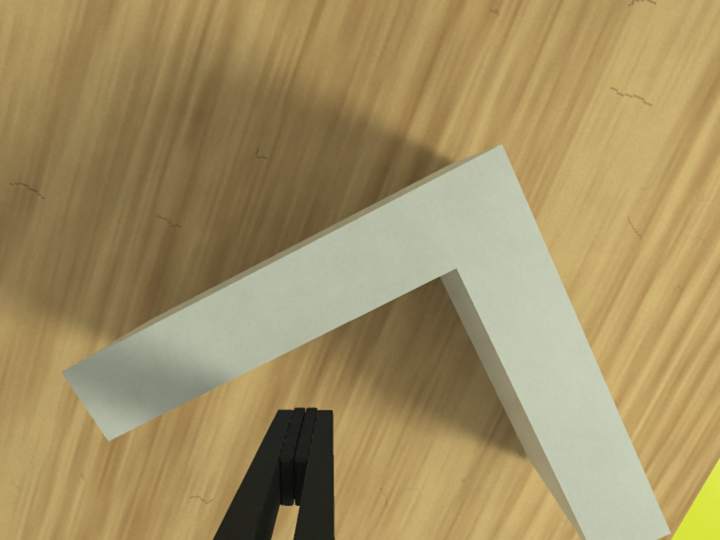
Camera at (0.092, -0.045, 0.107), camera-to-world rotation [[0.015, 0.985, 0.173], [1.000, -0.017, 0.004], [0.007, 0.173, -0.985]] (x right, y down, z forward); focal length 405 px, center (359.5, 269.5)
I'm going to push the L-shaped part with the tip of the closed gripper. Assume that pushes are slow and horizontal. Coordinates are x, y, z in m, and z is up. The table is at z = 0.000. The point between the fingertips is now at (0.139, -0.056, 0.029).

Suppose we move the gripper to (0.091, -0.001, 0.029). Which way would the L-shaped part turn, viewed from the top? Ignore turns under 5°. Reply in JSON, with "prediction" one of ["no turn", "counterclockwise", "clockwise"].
{"prediction": "no turn"}

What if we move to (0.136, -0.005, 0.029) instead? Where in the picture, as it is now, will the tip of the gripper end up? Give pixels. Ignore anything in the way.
(551, 410)
